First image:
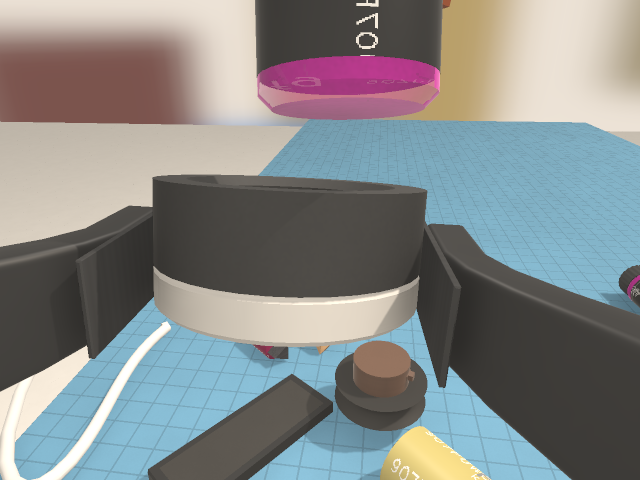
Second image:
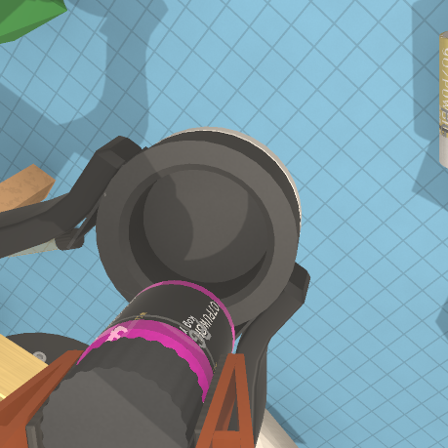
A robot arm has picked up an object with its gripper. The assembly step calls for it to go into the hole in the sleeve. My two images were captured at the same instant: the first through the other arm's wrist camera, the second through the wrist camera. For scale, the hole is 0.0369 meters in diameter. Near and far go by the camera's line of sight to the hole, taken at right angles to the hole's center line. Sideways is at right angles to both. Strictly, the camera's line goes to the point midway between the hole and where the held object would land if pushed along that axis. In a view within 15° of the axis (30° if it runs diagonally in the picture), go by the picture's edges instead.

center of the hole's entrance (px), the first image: x=292, y=182
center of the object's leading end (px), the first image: x=347, y=110
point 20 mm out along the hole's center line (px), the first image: x=296, y=77
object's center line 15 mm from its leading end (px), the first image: x=347, y=9
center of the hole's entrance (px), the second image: x=196, y=240
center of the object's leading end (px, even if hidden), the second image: x=180, y=330
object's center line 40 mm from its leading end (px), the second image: x=121, y=423
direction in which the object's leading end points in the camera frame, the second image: [0.04, -0.22, 0.98]
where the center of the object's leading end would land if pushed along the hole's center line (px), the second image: x=192, y=308
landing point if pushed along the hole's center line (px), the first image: x=342, y=190

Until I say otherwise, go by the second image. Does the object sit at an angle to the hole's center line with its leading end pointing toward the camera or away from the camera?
away

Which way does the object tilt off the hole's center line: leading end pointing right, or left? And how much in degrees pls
right, 3°

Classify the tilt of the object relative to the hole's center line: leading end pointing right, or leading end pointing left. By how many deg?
right, 3°

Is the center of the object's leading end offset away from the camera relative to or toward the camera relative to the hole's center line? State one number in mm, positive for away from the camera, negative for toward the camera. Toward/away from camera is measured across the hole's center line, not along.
17.9

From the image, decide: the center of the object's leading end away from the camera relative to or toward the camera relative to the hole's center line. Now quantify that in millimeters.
away, 17.9 mm
